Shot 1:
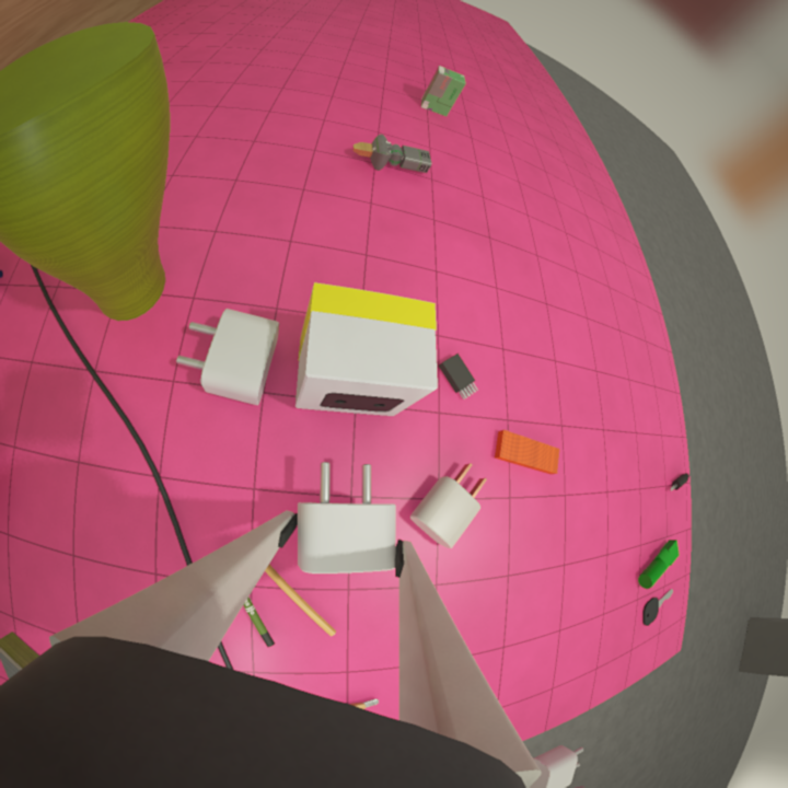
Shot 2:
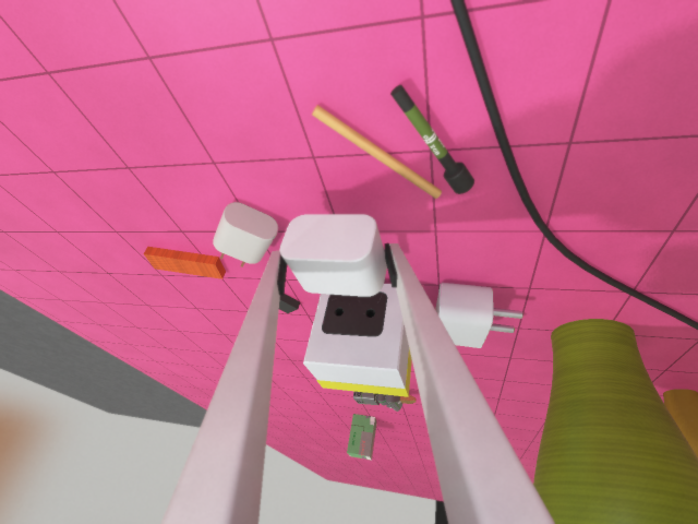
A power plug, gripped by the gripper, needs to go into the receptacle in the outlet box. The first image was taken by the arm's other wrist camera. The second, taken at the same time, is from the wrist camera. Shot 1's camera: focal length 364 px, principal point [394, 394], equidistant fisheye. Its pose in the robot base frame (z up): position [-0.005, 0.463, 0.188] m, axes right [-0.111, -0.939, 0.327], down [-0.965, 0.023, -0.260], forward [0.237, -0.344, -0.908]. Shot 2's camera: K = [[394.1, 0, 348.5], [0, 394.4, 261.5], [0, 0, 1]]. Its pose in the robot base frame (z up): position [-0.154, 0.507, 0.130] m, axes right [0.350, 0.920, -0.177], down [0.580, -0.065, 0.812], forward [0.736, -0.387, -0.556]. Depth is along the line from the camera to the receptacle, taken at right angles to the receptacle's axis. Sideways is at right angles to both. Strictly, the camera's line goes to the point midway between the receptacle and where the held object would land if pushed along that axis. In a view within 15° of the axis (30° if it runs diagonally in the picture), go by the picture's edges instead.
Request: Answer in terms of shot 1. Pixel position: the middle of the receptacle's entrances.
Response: [360, 403]
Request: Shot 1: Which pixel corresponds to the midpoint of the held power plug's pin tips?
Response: [346, 463]
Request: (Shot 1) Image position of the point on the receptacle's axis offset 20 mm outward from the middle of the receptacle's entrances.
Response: [359, 445]
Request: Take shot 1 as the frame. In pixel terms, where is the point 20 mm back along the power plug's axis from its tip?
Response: [345, 508]
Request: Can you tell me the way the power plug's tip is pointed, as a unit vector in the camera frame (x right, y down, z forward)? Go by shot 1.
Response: [-0.01, -0.96, 0.29]
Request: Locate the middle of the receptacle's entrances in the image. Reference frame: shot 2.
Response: [354, 312]
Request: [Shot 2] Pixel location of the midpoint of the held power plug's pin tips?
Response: [353, 291]
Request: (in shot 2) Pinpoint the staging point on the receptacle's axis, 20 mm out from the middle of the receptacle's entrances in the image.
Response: [346, 294]
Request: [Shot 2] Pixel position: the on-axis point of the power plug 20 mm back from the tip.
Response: [343, 270]
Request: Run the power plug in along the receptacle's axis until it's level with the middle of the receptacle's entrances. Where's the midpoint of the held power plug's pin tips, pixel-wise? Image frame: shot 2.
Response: [364, 318]
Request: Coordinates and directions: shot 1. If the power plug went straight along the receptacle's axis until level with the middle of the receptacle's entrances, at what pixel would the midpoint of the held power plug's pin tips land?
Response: [348, 400]
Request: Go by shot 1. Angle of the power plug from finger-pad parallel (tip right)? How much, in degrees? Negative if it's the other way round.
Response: -14
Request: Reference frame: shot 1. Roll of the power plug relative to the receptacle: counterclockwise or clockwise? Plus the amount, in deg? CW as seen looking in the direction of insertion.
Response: 2° clockwise
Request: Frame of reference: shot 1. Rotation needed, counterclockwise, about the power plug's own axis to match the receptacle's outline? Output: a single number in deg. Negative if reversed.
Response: 2
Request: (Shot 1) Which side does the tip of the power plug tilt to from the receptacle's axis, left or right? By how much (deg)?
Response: 1° left
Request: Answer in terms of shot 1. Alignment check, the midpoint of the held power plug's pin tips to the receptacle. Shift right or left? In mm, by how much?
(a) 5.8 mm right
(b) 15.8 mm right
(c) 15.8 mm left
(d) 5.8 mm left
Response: a
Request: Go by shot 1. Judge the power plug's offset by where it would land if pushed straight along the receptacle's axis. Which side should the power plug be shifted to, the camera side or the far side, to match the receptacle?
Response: The far side, 4.7 mm.
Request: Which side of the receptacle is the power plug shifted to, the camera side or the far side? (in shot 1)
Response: The camera side, 4.7 mm.
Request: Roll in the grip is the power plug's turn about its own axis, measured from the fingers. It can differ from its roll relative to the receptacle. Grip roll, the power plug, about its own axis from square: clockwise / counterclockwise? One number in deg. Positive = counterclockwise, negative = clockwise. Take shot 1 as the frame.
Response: -17
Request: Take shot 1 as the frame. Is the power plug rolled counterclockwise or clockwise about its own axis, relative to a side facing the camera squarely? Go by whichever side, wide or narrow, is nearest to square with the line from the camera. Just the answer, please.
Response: Clockwise
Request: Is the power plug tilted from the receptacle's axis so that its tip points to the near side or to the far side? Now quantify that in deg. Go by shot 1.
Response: 1° to the far side
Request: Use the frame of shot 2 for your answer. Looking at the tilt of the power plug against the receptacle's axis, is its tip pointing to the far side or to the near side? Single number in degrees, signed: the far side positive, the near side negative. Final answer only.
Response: 1
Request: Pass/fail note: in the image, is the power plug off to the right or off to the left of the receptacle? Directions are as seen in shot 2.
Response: Off to the right
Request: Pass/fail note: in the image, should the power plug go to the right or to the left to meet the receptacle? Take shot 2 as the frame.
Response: To the left
